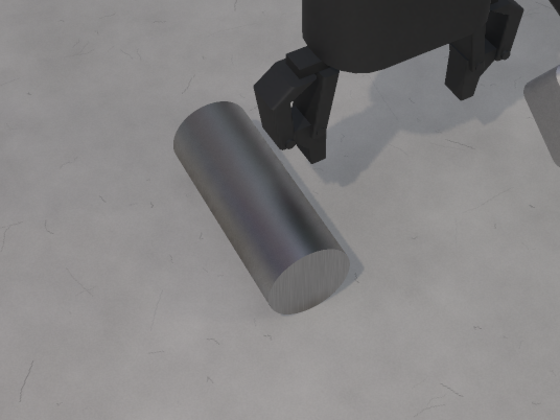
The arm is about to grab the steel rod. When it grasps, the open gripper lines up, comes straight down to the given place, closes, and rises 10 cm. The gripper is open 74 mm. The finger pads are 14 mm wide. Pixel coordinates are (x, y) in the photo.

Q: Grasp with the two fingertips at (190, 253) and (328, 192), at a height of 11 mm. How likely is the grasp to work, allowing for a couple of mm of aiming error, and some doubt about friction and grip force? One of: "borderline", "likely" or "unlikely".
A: likely
